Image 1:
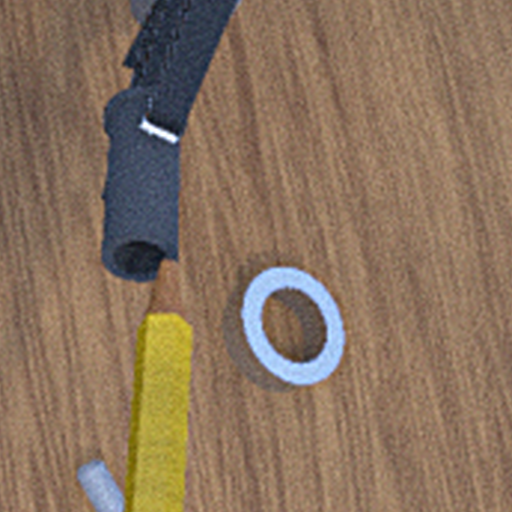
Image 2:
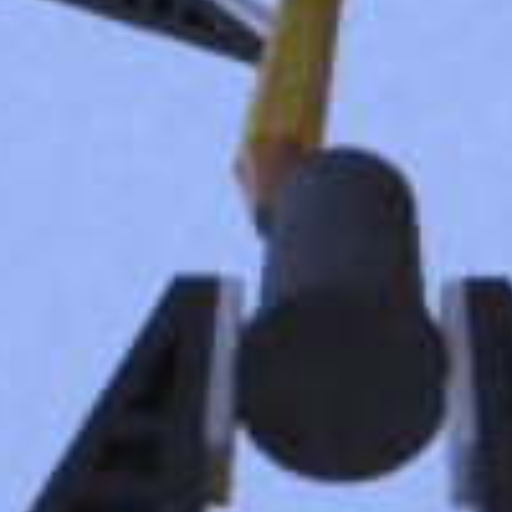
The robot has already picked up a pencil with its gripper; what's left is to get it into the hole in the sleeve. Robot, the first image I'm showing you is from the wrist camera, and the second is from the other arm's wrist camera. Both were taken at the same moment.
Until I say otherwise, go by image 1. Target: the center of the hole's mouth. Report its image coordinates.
[139, 258]

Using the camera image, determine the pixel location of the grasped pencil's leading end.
[169, 245]

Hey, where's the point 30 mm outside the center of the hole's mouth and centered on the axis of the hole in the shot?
[134, 389]

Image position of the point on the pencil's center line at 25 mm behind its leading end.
[162, 356]

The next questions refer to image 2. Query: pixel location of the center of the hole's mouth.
[343, 216]

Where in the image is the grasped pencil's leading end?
[262, 235]

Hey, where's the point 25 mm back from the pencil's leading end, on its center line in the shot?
[278, 154]

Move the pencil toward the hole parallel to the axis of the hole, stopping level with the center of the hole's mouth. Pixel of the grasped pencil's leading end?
[262, 242]

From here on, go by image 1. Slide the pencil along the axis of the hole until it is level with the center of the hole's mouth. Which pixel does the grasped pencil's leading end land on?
[170, 237]

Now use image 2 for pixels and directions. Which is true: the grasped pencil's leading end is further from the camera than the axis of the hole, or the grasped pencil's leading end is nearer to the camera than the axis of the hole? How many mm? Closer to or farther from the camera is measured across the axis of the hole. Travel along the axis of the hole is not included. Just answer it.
3.2 mm further

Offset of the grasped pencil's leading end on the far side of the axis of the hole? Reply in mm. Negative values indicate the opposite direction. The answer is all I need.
3.2

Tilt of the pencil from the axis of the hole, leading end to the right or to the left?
Left

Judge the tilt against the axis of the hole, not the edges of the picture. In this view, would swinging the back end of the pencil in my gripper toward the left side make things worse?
No

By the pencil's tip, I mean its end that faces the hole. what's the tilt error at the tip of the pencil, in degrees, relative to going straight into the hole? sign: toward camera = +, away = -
-2°

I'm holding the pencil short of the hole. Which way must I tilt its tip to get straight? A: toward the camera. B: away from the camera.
A
